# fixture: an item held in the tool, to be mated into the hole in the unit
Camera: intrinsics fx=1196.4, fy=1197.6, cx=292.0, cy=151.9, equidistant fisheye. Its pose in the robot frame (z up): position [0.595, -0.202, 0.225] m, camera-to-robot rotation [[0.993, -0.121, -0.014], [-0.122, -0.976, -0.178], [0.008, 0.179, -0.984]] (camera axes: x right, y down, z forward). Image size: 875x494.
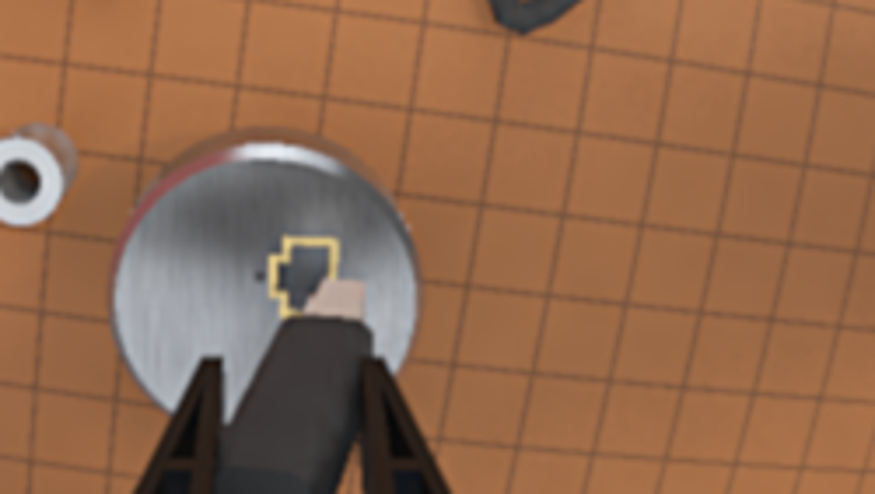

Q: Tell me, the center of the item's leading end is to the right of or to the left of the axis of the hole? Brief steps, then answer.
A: Leading end at [344, 312], hole at [309, 278]
Gap along the axis ≈ 19.5 mm
Pushed straight in, it lands at [339, 278]
Its miss has a component of 30.0 px to the right
Scale that way ≈ 5.69 px/mm
Offset = 30.0 / 5.69 = 5.3 mm
So: Right

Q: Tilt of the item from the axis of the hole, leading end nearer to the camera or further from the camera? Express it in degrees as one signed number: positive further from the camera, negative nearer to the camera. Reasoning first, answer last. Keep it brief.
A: Leading end at [344, 312]
50 mm back along its center line: [271, 486]
If it were straight, that would be at [365, 439]
The difference has a component of 41.6 px further from the camera
At about 7.35 px/mm, that's 41.6 / 7.35 = 5.7 mm
Its back end leans asin(5.7 / 50) = 7° that way, so its leading end points nearer to the camera
So: -7

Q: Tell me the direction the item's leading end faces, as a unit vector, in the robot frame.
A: [0.24, 0.11, -0.96]

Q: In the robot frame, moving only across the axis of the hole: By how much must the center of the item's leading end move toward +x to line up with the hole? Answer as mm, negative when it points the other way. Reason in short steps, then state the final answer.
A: Move to the right ≈ -5.3 mm, along [1.00, 0.00, 0.00]
Move further from the camera ≈ -0.7 mm, along [0.00, -1.00, 0.00]
x: -5.3 × 1.0 + -0.7 × 0.0 = -5.3 mm
So: -5.3

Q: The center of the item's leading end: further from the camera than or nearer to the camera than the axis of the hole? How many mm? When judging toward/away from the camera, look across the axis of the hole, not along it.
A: 0.7 mm further

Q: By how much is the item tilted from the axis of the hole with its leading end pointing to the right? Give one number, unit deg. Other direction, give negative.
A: 14

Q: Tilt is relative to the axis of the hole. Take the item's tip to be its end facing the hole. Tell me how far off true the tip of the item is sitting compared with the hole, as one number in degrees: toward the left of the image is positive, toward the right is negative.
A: -14°

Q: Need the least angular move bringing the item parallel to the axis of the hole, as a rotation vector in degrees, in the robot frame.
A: [-7, 14, 0]

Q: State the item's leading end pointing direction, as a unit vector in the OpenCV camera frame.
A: [0.22, -0.31, 0.92]

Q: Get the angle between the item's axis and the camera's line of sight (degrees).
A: 28
